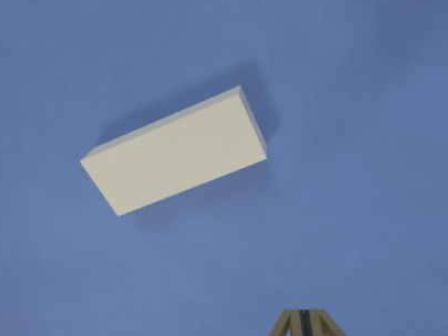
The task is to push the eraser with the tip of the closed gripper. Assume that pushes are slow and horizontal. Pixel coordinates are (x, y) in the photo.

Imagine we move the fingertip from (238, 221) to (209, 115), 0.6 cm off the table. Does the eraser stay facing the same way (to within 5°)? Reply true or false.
false
